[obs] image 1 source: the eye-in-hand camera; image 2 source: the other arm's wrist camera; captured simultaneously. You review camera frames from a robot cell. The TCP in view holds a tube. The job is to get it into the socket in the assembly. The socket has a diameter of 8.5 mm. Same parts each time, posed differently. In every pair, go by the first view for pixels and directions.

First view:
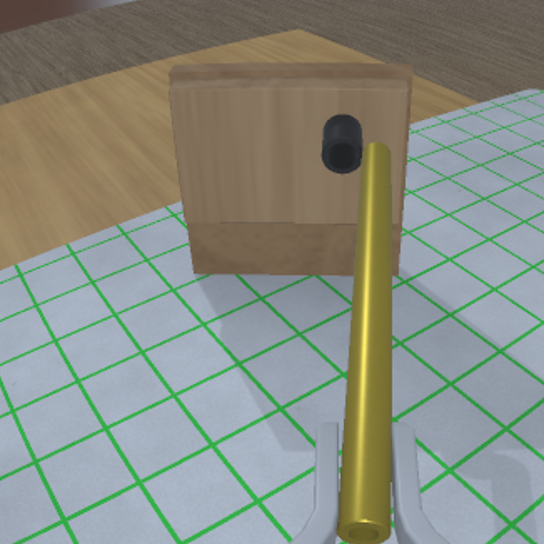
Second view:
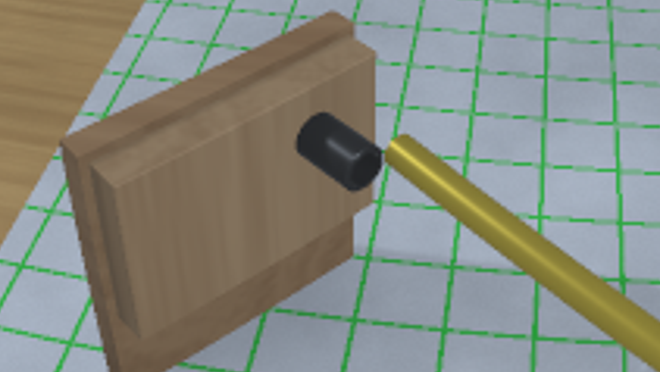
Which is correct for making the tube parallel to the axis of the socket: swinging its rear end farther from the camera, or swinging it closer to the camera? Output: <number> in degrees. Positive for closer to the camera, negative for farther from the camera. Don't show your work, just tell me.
2.1
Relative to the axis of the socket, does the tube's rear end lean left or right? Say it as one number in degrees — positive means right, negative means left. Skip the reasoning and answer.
-3.3
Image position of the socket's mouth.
[342, 156]
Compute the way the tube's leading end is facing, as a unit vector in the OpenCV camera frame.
[0.05, -0.63, 0.77]
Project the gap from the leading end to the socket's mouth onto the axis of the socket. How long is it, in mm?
0.4 mm

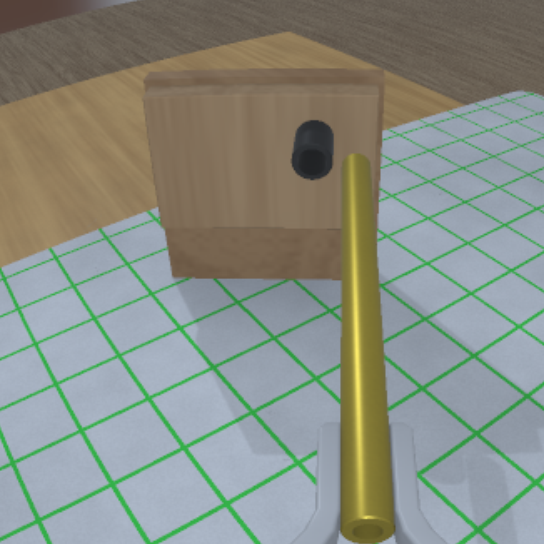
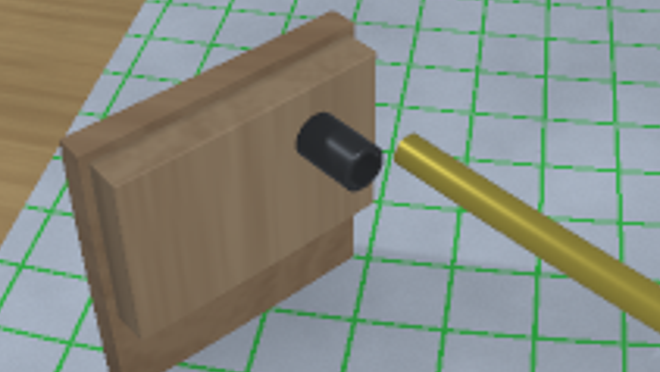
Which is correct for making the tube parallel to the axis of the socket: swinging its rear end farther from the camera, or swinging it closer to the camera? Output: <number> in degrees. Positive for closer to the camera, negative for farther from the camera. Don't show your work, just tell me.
0.0
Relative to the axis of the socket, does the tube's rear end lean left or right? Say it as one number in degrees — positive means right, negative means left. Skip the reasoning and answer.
0.0
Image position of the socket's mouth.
[312, 162]
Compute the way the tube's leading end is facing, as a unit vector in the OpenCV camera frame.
[0.00, -0.60, 0.80]
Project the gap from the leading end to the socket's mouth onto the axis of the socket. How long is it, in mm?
0.4 mm

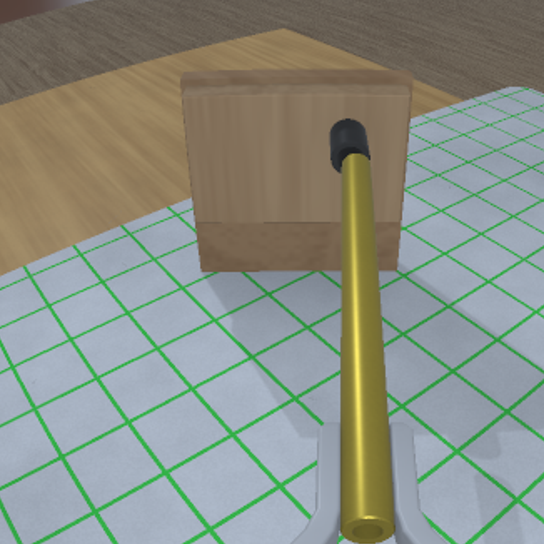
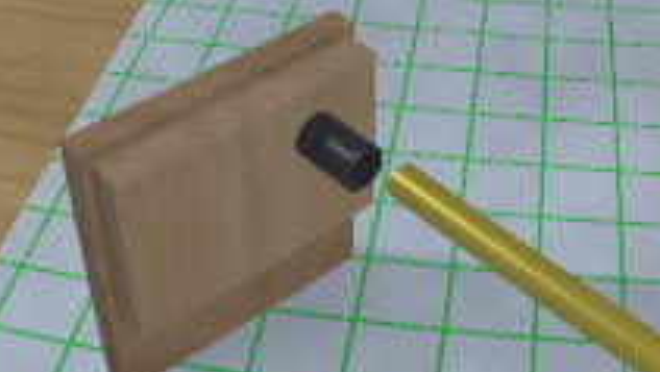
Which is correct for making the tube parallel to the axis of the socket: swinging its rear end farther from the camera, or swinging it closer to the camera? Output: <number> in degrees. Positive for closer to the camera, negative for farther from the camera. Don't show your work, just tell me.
-0.9
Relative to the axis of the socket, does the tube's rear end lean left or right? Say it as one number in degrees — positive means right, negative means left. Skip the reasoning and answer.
-2.3
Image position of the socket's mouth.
[350, 159]
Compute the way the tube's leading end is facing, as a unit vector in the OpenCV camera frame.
[0.00, -0.60, 0.80]
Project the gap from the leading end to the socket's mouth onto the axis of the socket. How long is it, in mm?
10.1 mm
